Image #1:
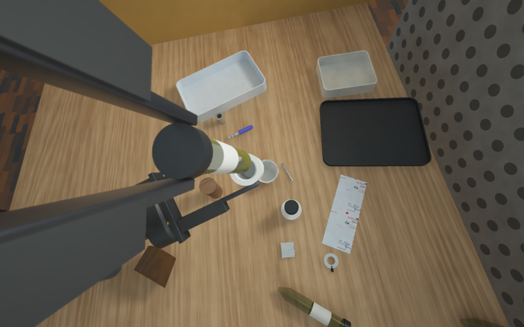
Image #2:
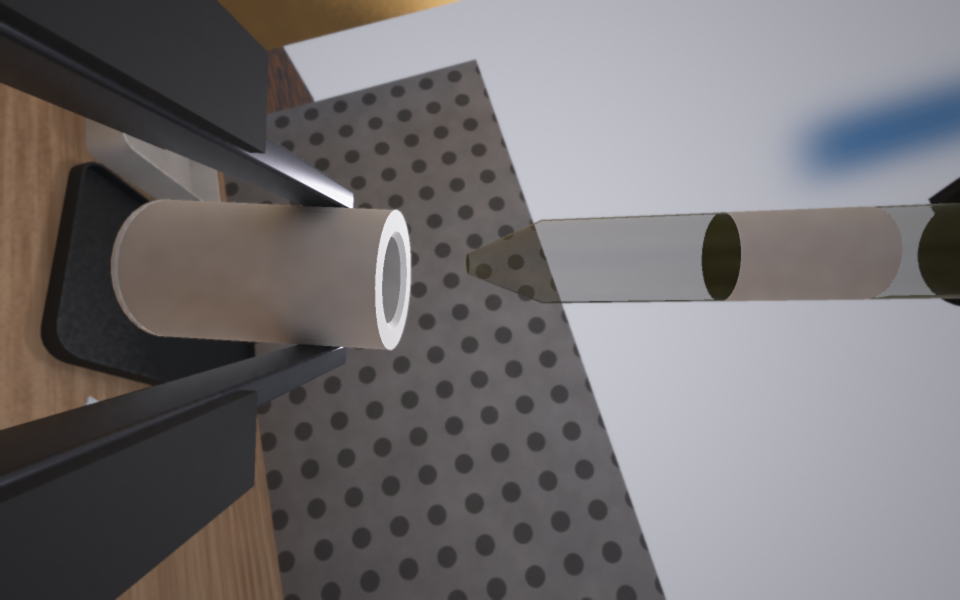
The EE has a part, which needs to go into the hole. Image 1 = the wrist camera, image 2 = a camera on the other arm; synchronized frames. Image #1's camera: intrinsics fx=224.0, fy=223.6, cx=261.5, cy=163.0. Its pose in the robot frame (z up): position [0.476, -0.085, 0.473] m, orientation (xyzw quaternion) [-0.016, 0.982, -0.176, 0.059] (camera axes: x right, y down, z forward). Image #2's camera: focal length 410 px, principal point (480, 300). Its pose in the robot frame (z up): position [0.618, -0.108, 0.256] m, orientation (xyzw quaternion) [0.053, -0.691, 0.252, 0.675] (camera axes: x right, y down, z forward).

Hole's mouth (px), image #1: (245, 169)
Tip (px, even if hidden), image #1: (244, 162)
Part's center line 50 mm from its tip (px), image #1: (229, 160)
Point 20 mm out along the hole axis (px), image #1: (242, 169)
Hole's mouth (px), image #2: (395, 280)
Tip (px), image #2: (467, 263)
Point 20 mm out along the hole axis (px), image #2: (471, 284)
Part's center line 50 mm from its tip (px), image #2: (661, 258)
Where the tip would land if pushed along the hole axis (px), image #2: (401, 260)
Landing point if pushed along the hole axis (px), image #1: (247, 163)
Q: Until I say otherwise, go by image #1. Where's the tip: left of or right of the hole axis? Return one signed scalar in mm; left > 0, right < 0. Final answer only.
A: -1.9
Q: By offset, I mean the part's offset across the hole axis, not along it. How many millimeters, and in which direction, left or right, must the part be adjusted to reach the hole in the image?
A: 1.9 mm, left
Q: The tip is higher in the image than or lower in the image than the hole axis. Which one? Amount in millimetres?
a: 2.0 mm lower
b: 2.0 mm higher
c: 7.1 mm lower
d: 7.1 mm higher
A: d
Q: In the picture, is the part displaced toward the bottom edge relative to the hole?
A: No
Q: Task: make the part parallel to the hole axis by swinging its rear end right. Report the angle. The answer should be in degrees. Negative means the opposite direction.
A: 7
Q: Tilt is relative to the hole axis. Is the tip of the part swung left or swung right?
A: It's swung right.
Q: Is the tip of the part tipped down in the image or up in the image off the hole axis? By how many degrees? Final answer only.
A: Down, 1 degree
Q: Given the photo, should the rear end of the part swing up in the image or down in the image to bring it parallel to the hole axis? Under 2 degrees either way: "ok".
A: ok
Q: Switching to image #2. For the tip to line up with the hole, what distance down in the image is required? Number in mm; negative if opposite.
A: 5.4
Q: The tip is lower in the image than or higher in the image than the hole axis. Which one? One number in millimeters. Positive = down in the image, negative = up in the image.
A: -5.4
